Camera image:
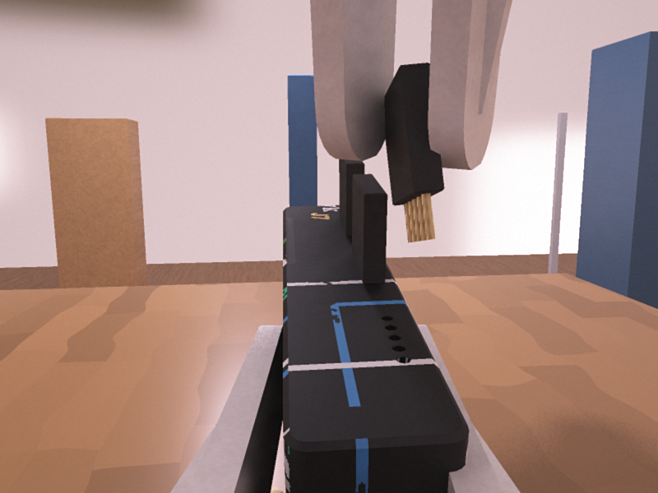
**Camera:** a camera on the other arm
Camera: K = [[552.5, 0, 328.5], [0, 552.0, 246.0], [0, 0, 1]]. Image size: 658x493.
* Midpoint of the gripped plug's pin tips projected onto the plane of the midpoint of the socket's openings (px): (416, 327)
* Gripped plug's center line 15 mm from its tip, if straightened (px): (425, 146)
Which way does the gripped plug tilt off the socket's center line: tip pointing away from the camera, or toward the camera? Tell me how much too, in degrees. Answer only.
19 degrees toward
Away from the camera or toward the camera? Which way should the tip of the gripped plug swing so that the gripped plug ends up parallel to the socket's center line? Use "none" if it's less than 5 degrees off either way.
Away
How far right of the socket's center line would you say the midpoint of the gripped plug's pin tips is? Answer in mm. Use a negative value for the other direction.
3.5
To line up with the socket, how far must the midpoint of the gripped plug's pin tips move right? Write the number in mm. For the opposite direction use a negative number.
-3.5
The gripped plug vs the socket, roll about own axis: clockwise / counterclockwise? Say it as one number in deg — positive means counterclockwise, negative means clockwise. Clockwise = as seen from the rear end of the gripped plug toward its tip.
-1
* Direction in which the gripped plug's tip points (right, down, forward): [0.11, 0.99, -0.02]
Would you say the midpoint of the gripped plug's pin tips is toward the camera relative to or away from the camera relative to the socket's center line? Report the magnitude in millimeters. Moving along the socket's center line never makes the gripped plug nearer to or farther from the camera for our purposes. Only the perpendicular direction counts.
3.7 mm away
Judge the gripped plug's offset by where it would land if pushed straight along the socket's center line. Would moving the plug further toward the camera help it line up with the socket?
Yes
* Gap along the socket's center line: 15.4 mm
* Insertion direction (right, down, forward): [0.01, 0.94, 0.33]
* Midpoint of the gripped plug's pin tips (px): (420, 240)
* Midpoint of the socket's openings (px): (394, 337)
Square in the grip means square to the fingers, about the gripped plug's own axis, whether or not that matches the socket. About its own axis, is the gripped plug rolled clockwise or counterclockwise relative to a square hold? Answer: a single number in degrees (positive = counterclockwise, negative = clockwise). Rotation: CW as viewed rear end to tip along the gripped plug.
30
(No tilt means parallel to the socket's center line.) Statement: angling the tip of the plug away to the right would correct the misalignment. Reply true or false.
false
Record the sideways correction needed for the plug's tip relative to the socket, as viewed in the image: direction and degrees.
Left, 9°
